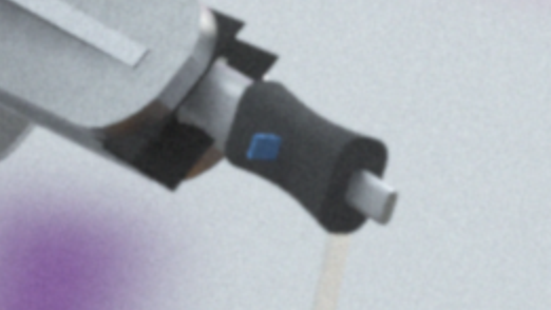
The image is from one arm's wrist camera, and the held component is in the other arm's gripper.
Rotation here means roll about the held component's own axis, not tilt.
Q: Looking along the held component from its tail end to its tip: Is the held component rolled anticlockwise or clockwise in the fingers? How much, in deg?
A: 29 degrees clockwise
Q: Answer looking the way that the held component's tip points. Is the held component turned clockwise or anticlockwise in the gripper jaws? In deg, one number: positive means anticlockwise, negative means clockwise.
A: -29
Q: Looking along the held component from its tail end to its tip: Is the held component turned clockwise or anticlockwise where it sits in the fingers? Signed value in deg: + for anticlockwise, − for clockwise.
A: -29
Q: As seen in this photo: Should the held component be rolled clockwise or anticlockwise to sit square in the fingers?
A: clockwise
